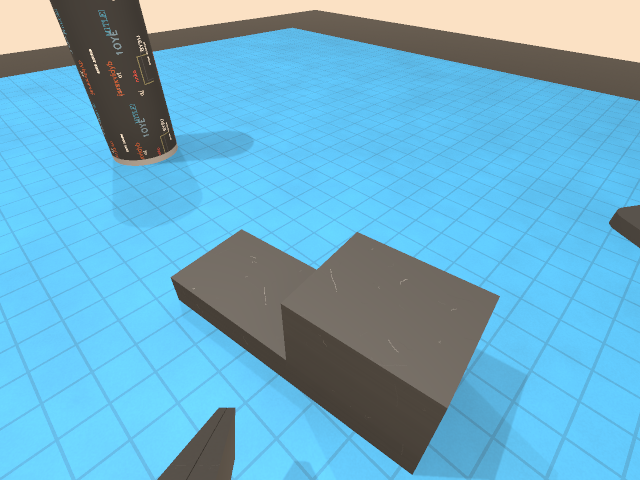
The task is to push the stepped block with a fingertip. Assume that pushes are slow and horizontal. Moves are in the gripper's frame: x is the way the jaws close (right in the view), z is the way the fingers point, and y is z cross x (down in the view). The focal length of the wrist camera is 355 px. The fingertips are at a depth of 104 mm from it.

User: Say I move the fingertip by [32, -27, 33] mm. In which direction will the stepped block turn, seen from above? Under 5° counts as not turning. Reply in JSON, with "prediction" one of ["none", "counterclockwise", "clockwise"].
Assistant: {"prediction": "none"}

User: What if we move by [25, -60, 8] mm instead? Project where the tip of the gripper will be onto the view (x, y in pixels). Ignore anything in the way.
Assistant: [316, 225]

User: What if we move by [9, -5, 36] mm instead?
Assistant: [274, 367]
